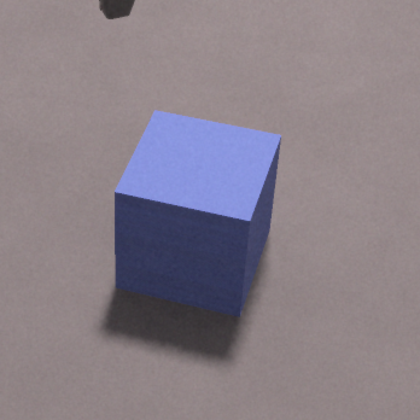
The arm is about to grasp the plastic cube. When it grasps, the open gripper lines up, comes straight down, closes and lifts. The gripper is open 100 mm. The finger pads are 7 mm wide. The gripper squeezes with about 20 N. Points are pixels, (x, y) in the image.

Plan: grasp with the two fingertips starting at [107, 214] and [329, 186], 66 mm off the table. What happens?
The fingers miss it, and close on air.
